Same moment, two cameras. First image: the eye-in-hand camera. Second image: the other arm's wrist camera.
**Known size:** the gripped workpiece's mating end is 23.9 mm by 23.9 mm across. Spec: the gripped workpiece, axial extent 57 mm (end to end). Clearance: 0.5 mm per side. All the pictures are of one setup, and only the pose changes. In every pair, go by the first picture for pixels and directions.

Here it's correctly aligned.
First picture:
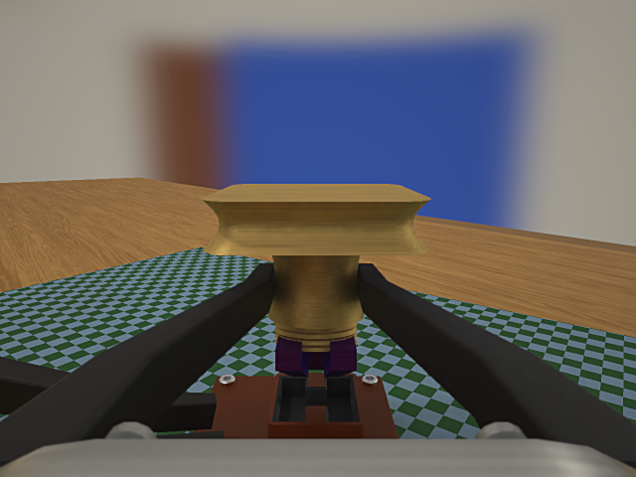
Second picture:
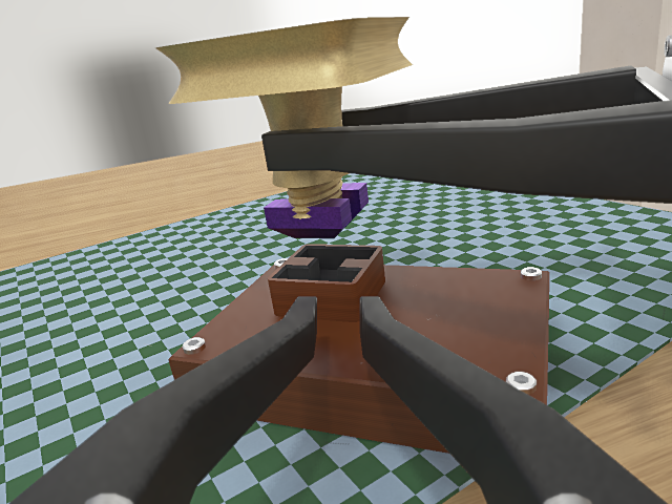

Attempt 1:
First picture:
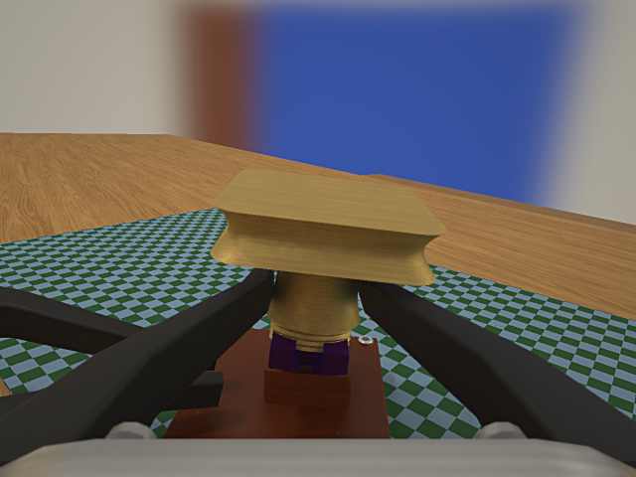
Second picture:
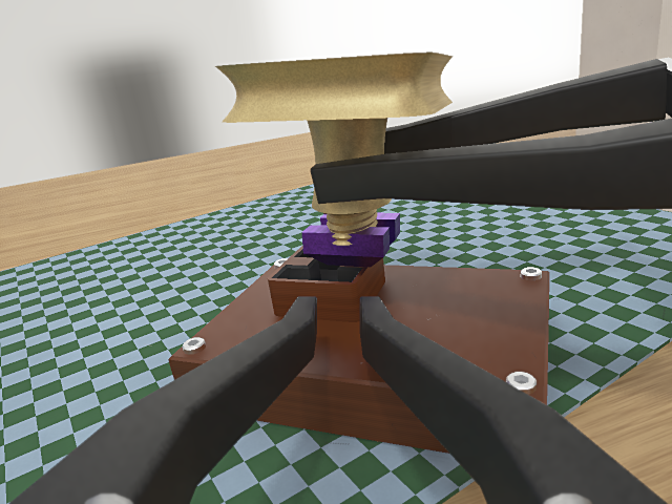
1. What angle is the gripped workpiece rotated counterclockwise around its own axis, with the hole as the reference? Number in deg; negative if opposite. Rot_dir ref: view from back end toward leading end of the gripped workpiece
+4
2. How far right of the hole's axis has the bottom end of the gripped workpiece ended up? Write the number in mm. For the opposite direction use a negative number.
-1.4
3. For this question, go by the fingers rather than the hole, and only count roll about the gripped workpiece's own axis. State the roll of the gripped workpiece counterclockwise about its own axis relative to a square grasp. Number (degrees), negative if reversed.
0
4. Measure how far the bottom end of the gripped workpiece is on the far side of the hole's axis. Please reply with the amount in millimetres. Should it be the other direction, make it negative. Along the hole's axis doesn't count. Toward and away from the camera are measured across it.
-9.9

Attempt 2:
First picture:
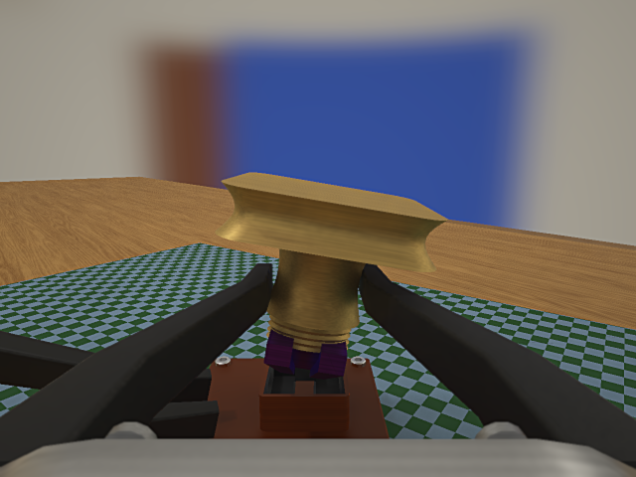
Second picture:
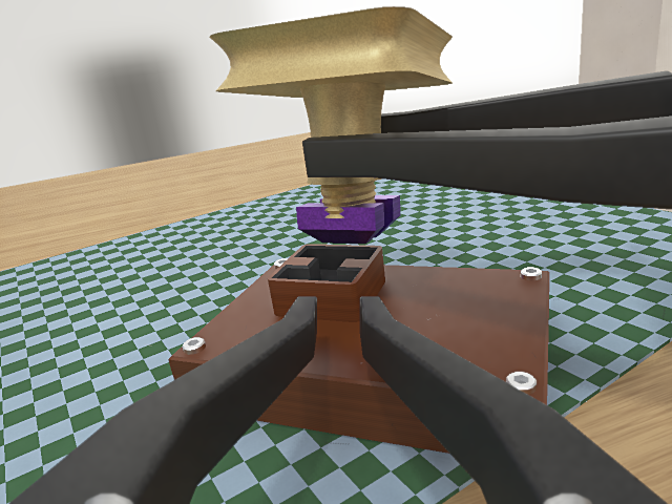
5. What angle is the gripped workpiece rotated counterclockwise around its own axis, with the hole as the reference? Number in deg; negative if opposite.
-1
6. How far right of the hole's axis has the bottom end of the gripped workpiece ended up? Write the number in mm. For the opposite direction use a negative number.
-0.8
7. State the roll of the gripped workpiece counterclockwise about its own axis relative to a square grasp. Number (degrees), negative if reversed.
-1
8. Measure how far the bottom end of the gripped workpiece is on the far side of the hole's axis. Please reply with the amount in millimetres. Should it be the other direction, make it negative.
-9.8

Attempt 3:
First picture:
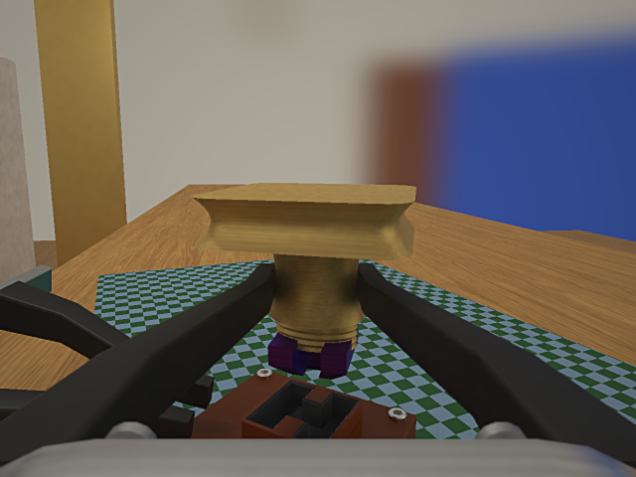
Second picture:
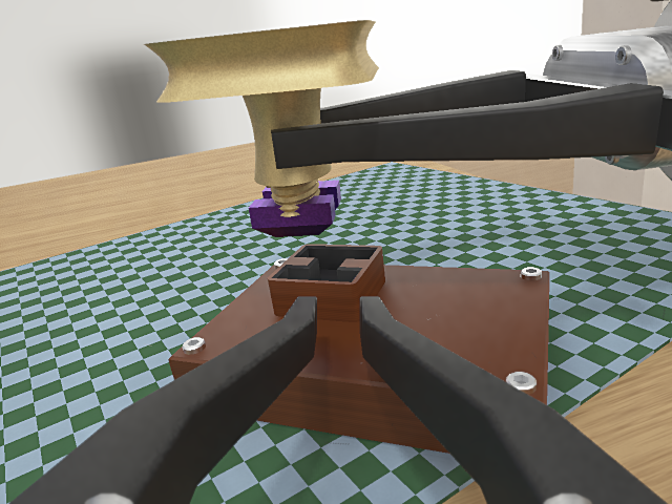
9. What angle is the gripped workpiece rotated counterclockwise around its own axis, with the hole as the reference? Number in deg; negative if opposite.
+14
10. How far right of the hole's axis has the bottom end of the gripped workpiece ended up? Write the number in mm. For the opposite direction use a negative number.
+3.4
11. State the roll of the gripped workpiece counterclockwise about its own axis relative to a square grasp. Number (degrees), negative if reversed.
-14
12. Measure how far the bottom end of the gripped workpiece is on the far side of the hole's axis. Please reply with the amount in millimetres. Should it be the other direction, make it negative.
+6.2

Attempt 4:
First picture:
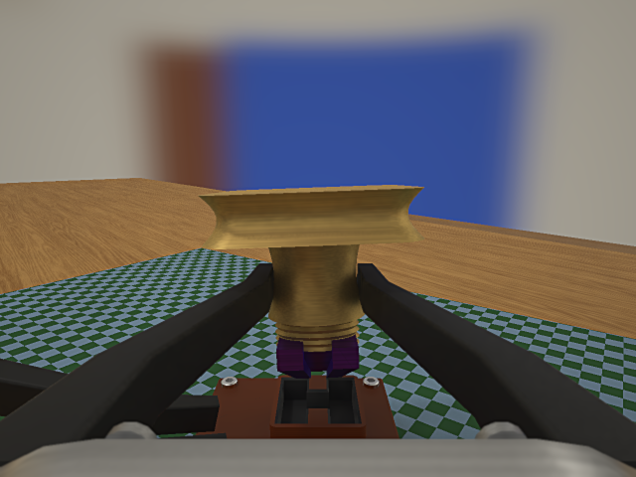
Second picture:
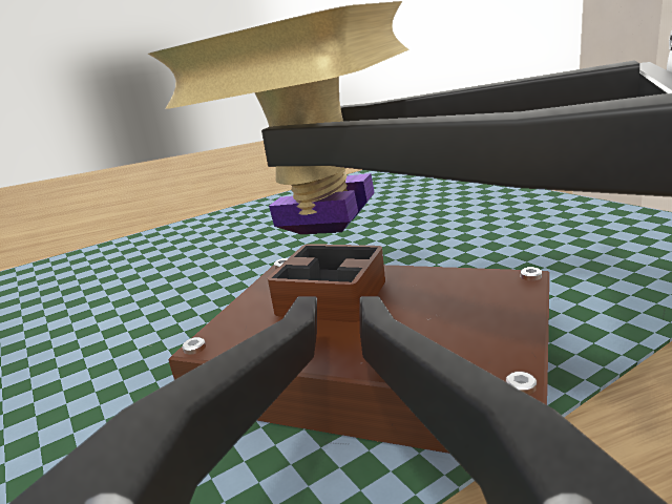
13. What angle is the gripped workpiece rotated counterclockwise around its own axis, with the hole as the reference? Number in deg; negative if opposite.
0
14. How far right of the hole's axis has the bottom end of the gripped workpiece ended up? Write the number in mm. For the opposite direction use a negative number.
+0.2
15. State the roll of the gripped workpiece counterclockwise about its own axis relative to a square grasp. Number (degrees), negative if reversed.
0
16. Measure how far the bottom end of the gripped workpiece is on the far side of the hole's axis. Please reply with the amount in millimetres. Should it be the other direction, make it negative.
-2.6

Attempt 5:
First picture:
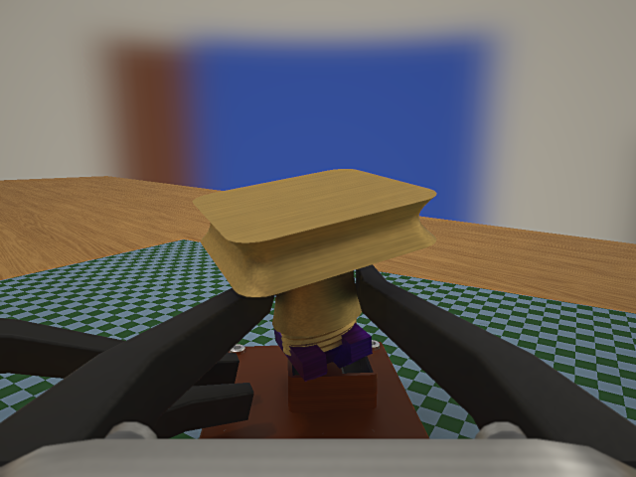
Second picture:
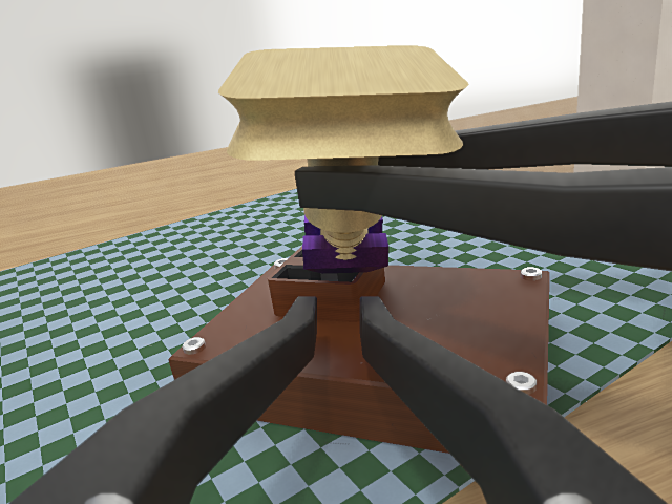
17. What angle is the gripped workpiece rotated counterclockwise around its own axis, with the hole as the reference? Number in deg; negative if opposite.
+22
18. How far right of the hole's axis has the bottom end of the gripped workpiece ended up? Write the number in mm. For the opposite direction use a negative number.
-1.9
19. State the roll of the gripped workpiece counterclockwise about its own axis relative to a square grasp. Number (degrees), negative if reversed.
+26
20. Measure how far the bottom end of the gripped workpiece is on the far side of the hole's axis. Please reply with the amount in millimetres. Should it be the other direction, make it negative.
-7.6
